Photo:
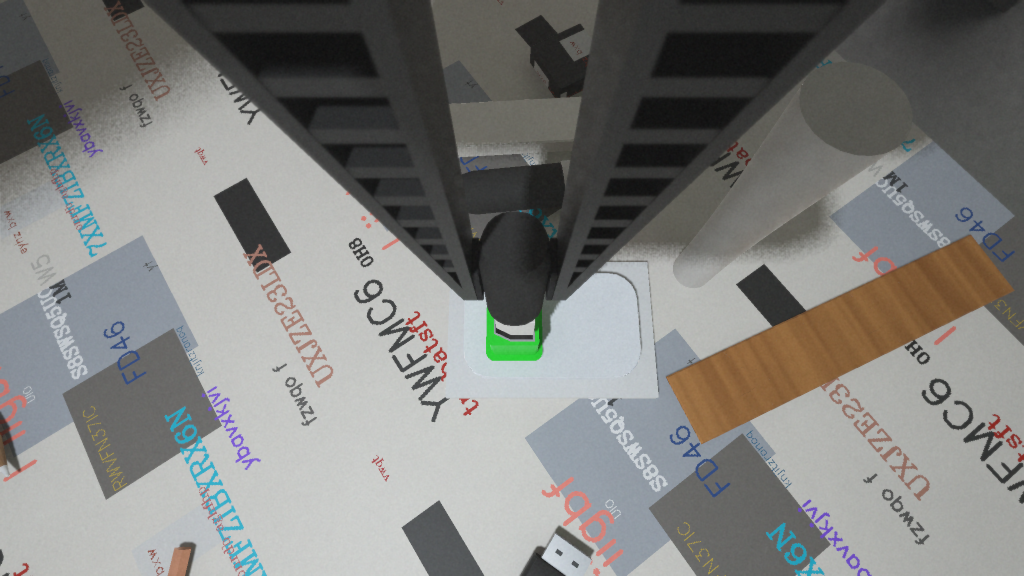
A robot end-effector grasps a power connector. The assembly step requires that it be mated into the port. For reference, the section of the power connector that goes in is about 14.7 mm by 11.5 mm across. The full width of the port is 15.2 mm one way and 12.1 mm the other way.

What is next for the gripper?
It's lined up and straight, so push it straight in.
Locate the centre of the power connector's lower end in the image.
[514, 312]
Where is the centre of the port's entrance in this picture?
[514, 316]
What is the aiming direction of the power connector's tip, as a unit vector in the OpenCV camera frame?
[0.00, 0.31, 0.95]
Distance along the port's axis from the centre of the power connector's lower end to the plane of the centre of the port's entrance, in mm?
Hard to tell when looking along the axis: roughly 0 to 11 mm. A look from the side would help.
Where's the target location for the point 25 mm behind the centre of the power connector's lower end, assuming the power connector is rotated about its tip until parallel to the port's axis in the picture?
[514, 289]
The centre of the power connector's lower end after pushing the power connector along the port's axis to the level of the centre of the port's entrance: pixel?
[514, 316]
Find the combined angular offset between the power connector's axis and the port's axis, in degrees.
0
